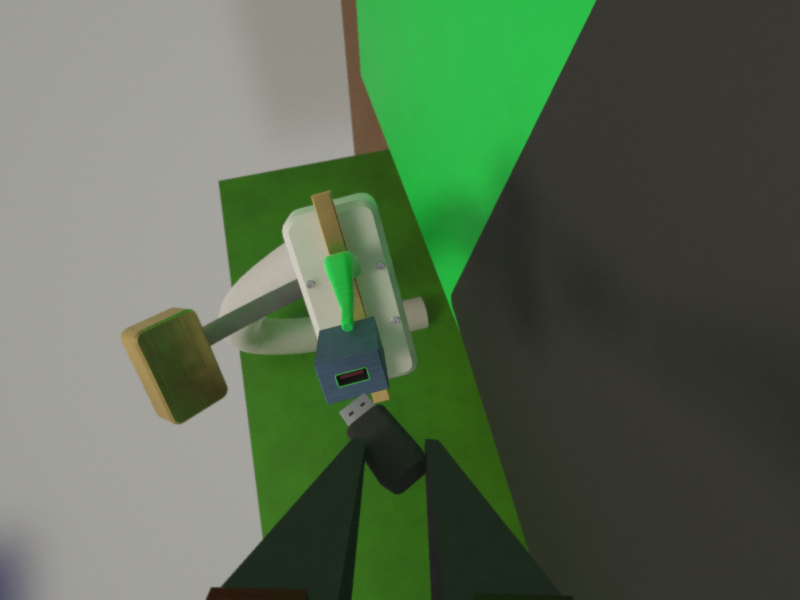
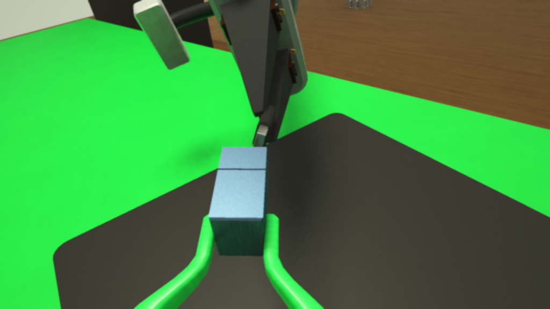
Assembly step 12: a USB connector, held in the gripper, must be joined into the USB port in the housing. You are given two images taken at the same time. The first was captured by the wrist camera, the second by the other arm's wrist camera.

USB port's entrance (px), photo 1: (352, 377)
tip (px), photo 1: (354, 405)
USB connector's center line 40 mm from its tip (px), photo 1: (400, 464)
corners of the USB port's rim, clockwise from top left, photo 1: (335, 375), (365, 367), (369, 378), (339, 386)
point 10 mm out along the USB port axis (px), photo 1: (352, 389)
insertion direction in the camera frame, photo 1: [-0.09, -0.33, 0.94]
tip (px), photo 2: (258, 144)
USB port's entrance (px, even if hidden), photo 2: (246, 167)
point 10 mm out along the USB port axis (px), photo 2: (248, 152)
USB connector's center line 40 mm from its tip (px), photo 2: (267, 119)
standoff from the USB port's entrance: 14.8 mm
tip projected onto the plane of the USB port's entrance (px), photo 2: (256, 166)
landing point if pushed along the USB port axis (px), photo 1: (354, 386)
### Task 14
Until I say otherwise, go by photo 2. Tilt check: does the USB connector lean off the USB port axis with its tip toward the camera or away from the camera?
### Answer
toward
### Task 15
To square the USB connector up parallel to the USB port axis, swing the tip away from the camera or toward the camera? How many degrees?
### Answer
away, 19 degrees
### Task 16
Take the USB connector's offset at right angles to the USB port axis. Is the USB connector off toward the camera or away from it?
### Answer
toward
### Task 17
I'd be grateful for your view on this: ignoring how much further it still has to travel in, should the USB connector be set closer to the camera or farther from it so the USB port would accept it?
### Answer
farther
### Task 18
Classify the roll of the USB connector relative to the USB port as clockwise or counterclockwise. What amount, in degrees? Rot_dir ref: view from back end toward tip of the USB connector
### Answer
counterclockwise, 16 degrees
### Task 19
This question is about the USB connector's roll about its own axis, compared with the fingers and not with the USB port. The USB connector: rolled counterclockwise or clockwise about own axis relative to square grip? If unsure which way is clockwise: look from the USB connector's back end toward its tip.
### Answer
counterclockwise
